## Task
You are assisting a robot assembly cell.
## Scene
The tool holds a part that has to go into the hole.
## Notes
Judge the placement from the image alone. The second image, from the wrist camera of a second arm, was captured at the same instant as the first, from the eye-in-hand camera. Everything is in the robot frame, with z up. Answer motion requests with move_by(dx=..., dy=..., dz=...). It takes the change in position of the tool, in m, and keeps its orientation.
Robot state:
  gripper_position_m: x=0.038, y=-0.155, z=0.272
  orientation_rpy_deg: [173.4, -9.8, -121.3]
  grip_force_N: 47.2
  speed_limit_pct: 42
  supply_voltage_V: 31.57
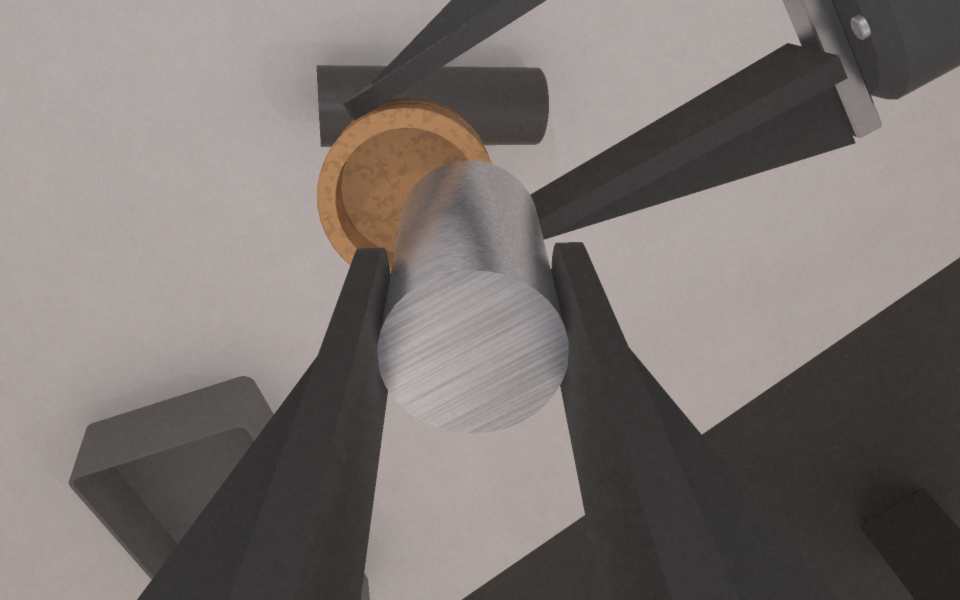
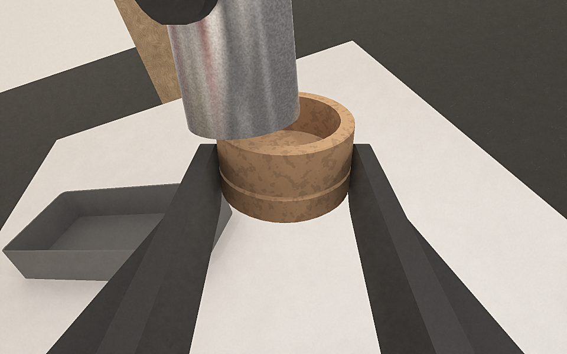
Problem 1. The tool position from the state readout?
x=0.038, y=-0.155, z=0.272
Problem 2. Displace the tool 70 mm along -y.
move_by(dx=0.000, dy=-0.070, dz=0.000)
